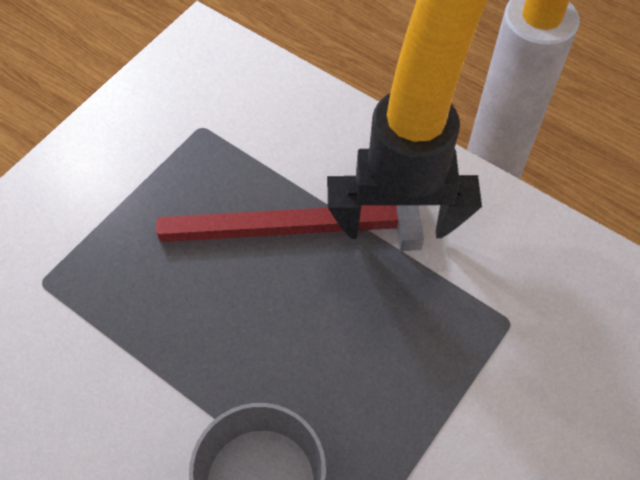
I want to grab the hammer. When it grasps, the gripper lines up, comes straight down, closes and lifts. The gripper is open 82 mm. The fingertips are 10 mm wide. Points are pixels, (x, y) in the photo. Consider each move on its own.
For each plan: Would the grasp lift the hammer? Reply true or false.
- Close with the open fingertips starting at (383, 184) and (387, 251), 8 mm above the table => true
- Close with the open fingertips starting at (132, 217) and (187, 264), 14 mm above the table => false
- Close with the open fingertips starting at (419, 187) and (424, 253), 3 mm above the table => false
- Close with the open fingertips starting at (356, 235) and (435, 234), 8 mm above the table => true
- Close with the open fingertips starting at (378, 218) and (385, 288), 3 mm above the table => false
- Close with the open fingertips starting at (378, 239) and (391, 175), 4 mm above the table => true
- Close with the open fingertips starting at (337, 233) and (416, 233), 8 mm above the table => false
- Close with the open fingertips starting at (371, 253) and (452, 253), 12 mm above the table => false
